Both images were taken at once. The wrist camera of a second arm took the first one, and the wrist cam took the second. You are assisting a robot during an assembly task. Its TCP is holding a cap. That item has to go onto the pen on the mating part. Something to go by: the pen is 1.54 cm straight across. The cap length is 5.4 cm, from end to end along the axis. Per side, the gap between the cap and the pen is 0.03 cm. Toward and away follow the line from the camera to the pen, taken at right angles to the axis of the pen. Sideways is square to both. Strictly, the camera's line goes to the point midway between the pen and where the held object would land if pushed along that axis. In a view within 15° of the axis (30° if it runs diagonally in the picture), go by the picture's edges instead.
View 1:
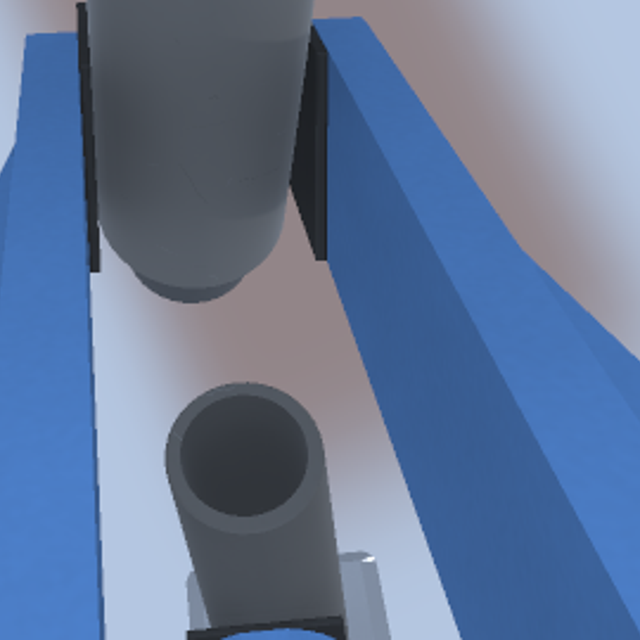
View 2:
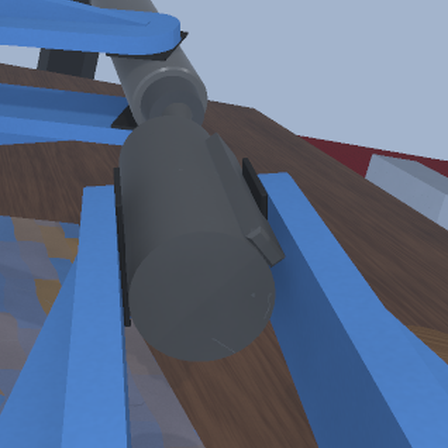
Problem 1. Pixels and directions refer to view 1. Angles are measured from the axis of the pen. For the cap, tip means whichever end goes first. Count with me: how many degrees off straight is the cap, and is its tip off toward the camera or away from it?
5 degrees, away from the camera.
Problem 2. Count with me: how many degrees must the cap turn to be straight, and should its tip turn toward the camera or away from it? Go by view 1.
5 degrees, toward the camera.
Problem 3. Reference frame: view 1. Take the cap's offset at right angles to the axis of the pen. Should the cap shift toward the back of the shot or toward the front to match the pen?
Toward the back
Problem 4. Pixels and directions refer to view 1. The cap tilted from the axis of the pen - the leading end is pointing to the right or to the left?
Left
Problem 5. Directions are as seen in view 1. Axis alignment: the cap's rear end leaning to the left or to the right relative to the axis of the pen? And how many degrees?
Right, 9°
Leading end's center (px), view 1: (243, 453)
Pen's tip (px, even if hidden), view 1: (187, 270)
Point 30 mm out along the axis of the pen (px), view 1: (182, 388)
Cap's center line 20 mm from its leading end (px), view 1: (259, 528)
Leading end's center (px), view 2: (168, 162)
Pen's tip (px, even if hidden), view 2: (181, 126)
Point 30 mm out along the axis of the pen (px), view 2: (212, 187)
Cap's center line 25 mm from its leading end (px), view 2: (180, 212)
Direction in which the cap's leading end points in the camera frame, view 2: [-0.02, -0.32, 0.95]
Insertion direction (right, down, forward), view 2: [-0.13, -0.44, 0.89]
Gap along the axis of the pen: 30 mm
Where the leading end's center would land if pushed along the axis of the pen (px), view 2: (143, 104)
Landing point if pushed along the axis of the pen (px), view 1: (257, 341)
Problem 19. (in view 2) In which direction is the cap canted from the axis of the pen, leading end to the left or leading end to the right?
Right
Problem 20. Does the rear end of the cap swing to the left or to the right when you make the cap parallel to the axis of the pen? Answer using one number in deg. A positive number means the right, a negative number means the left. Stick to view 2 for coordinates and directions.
+3
